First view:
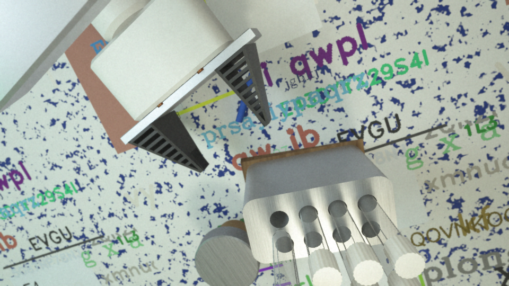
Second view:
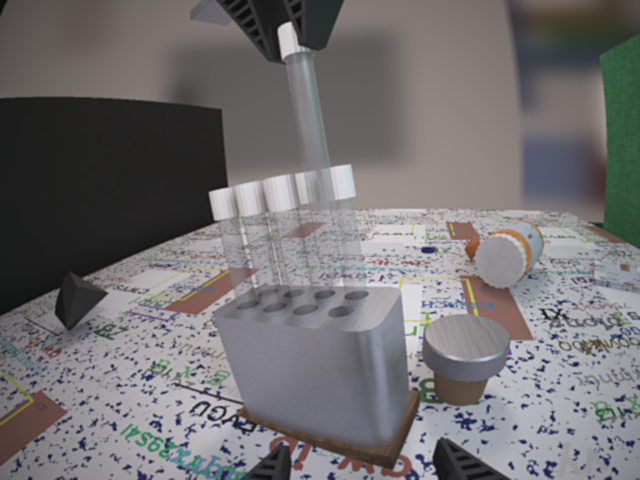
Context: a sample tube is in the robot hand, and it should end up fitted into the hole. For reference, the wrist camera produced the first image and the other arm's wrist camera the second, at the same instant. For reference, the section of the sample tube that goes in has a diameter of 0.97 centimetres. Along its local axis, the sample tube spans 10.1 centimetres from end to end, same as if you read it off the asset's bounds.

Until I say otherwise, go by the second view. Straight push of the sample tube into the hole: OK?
Yes. It's lined up and straight, so slide it straight in.
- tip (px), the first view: (280, 230)
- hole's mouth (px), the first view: (279, 219)
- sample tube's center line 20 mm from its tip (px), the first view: (282, 252)
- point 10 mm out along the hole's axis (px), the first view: (280, 228)
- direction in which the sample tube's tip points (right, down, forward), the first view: [0.02, -0.28, 0.96]
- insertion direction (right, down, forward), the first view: [0.01, -0.28, 0.96]
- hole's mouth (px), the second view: (340, 311)
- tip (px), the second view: (335, 284)
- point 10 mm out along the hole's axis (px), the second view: (336, 288)
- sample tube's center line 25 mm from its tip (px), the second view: (325, 220)
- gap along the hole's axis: 11.7 mm
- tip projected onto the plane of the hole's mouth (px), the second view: (340, 311)
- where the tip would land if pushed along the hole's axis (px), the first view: (279, 219)
